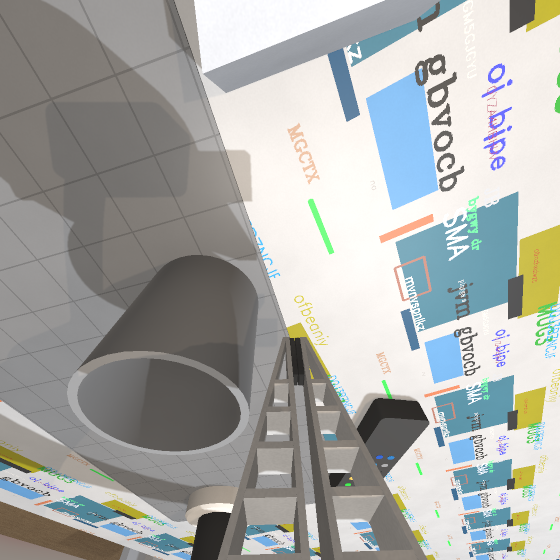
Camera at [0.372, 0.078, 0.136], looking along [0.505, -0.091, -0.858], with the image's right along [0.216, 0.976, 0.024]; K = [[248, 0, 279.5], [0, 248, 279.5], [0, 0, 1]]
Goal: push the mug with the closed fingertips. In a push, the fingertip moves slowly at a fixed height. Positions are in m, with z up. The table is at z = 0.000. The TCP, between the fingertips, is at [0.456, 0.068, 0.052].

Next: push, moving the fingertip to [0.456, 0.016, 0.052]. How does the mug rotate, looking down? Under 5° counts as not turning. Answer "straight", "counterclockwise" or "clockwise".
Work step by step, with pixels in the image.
The push goes from [294, 342] to [187, 360].
In the image, it goes mostly left.
The center of mass is at [191, 344]. Projected to the push's height, it's at [180, 374].
The push's line passes above the center of mass.
Pushing left, above the center of mass, turns it counterclockwise.
Answer: counterclockwise

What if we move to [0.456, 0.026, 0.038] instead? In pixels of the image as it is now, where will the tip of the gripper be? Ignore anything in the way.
[213, 335]

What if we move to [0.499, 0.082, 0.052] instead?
[333, 392]

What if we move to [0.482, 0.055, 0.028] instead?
[277, 347]

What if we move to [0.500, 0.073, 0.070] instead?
[324, 429]
